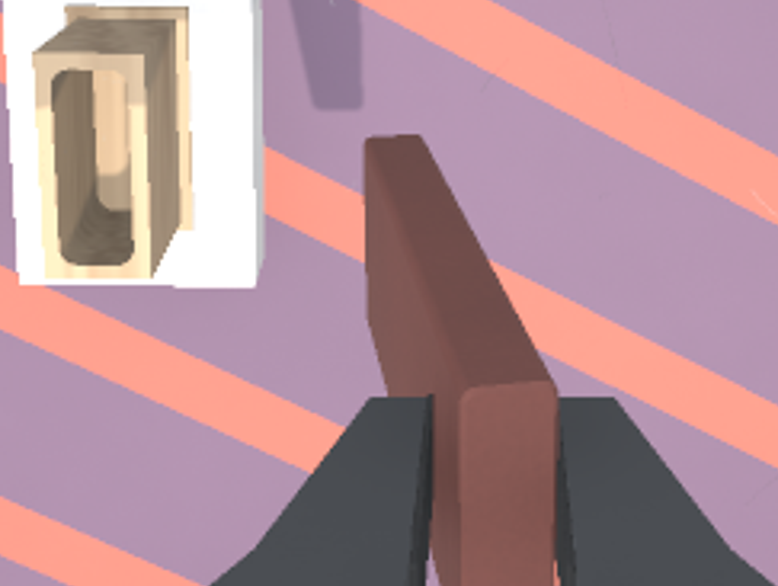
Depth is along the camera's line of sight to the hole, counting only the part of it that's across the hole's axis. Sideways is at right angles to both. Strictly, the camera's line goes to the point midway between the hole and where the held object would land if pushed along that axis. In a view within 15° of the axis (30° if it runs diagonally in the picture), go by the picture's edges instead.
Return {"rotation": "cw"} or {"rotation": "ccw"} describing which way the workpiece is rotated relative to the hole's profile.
{"rotation": "ccw"}
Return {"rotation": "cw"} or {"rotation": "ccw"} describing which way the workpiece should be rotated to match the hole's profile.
{"rotation": "cw"}
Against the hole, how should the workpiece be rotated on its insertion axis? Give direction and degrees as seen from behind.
Clockwise 2°
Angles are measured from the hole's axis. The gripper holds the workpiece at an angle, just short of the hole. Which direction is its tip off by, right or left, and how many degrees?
Left, 8 degrees
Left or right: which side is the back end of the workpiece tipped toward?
Right
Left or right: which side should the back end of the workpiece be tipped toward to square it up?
Left
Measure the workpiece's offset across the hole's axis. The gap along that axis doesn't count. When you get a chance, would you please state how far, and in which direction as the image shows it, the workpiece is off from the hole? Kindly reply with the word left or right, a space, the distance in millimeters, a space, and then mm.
right 45 mm
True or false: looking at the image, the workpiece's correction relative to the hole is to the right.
False
